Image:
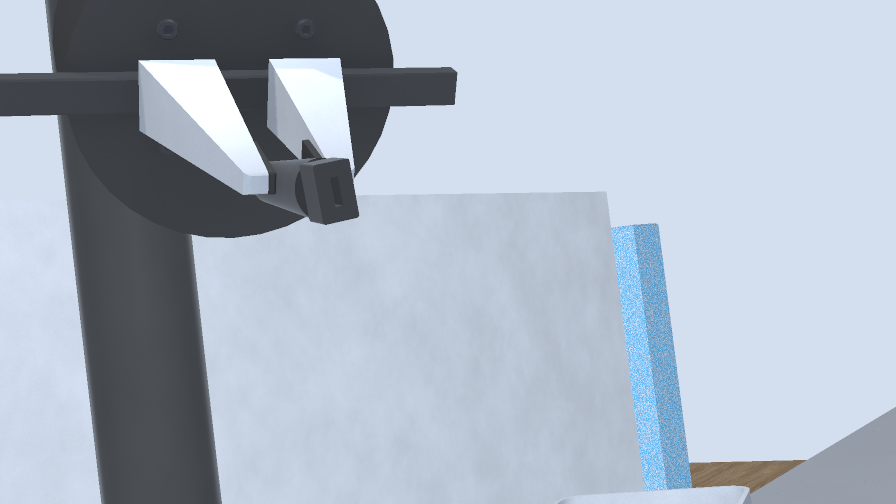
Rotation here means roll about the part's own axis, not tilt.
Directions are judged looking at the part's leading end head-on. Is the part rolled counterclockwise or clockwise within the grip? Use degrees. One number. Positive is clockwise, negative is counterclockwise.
-8.7
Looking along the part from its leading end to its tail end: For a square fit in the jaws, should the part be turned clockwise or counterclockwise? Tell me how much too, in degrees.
8.7° clockwise
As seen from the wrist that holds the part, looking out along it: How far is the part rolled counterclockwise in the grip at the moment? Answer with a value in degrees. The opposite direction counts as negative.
-8.7
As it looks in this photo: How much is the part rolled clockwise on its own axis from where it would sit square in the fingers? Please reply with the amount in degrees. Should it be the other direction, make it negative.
-8.7
